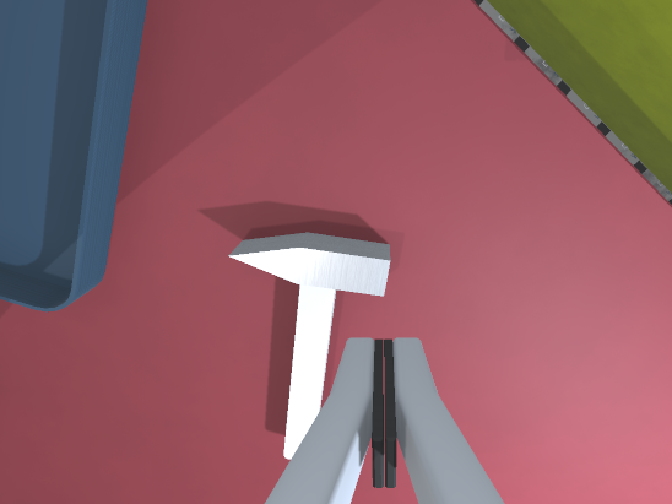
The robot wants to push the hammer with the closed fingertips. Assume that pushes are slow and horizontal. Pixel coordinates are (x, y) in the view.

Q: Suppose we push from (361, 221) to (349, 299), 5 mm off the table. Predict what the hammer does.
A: It slides, and turns clockwise by about 35° (seen from above).
